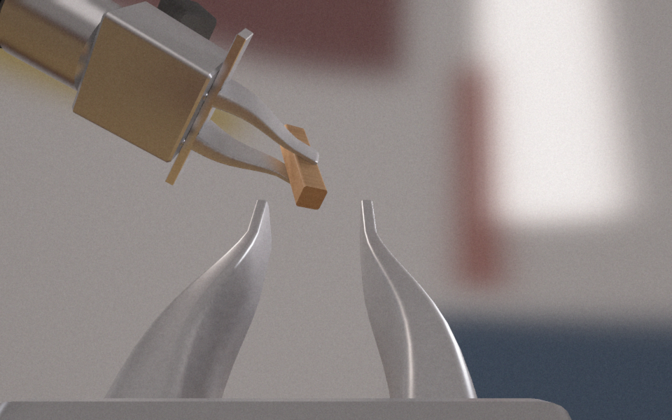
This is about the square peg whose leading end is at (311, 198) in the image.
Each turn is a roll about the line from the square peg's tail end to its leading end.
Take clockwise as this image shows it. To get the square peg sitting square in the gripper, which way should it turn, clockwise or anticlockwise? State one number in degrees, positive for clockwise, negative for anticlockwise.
8.8
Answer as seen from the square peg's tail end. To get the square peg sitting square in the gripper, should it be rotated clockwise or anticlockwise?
Anticlockwise
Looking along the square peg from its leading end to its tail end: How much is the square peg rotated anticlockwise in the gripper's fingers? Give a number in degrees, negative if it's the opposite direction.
8.8
